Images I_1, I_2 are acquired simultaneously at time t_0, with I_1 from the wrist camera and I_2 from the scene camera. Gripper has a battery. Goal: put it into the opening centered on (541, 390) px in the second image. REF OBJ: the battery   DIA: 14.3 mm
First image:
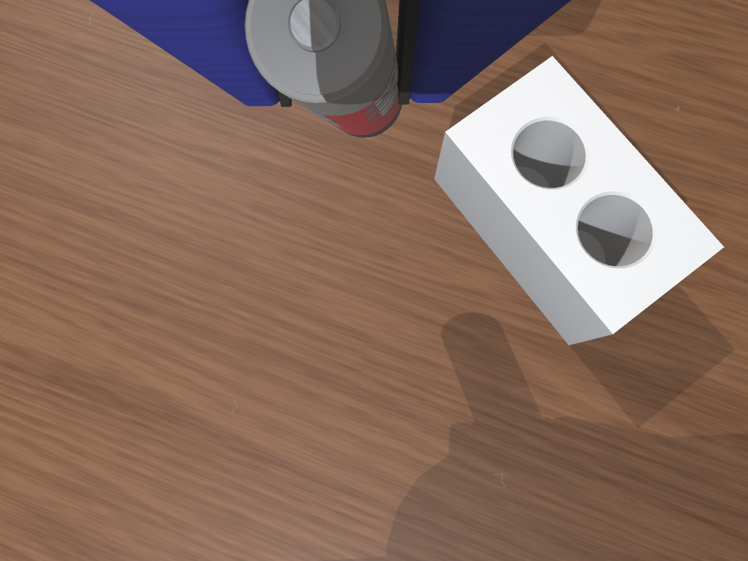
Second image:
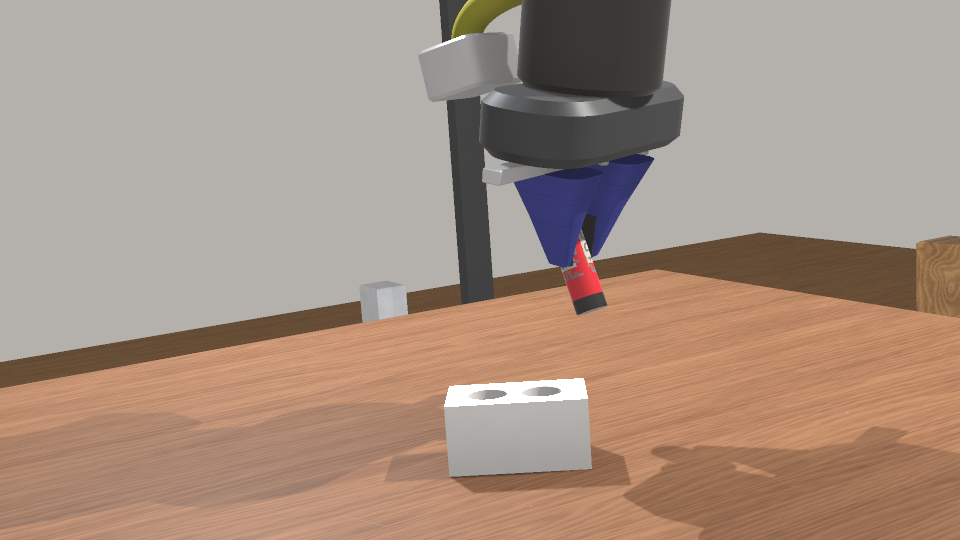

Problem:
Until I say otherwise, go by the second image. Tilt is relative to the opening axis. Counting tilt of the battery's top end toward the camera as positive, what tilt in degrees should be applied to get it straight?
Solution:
16°

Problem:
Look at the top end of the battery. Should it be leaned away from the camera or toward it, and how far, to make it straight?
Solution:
Toward the camera, 16 degrees

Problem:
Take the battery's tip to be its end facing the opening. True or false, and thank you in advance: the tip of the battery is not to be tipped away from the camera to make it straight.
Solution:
False

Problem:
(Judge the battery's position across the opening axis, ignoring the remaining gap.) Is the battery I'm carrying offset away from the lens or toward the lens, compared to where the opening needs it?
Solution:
It's offset away from the lens.

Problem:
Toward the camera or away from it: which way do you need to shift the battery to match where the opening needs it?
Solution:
Toward

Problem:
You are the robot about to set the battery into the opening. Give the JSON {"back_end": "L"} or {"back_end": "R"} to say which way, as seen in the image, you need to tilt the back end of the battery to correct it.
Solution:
{"back_end": "R"}

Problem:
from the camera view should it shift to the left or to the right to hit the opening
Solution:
to the left
